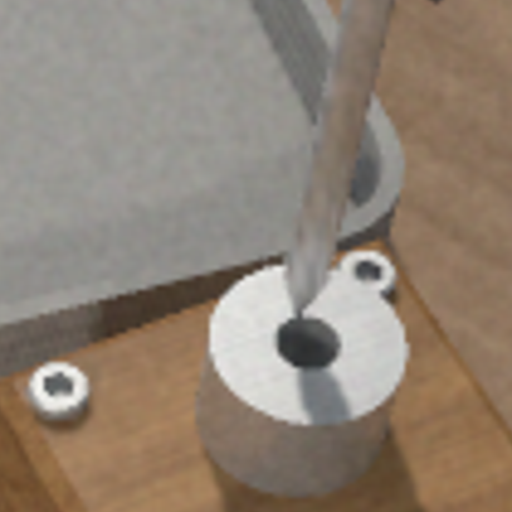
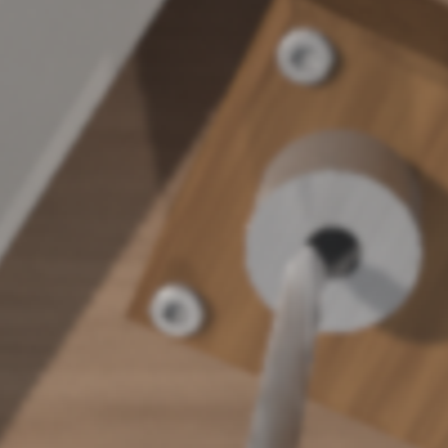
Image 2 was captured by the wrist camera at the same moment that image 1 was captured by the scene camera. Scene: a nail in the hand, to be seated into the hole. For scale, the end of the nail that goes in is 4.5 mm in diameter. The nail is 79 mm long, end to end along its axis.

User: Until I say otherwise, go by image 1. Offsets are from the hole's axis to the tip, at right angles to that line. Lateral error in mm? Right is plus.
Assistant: -1.7 mm
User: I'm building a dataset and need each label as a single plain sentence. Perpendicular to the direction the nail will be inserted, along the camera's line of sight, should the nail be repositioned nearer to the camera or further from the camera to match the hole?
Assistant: It should be repositioned nearer to the camera.
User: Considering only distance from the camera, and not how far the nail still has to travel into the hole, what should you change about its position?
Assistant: Move it closer to the camera
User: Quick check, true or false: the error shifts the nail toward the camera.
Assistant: False
